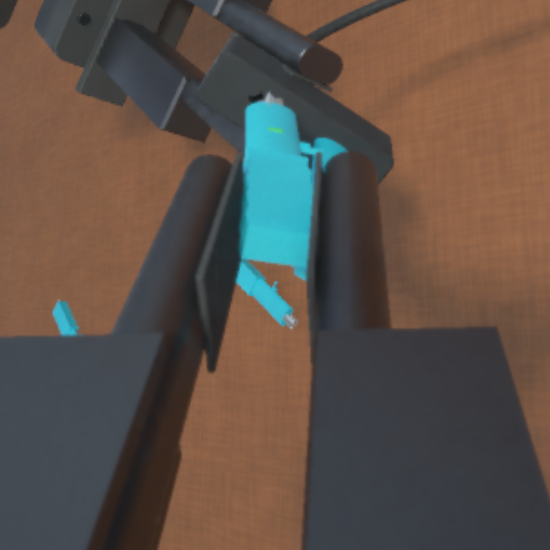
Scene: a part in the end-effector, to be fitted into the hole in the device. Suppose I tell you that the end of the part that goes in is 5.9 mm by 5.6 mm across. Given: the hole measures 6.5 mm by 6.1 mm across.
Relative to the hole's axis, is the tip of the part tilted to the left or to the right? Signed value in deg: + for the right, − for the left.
-6
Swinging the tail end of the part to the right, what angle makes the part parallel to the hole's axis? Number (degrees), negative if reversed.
-6
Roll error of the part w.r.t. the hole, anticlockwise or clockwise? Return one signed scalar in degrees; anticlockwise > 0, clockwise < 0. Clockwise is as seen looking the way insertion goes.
22
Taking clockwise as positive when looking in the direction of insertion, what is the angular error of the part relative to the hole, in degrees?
-22°
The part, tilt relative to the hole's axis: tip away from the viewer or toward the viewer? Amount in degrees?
Away, 3 deg
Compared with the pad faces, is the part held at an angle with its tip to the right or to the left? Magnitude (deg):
Left, 7 deg
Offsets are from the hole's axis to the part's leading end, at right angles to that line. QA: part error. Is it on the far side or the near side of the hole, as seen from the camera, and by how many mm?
Near side, 7 mm
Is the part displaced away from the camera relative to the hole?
No
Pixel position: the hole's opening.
(258, 103)
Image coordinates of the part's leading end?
(270, 103)
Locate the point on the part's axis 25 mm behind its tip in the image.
(273, 143)
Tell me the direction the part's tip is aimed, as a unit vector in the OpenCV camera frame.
[-0.10, -0.38, 0.92]
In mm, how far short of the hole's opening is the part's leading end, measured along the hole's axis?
16 mm
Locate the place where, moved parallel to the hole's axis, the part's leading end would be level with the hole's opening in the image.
(276, 81)
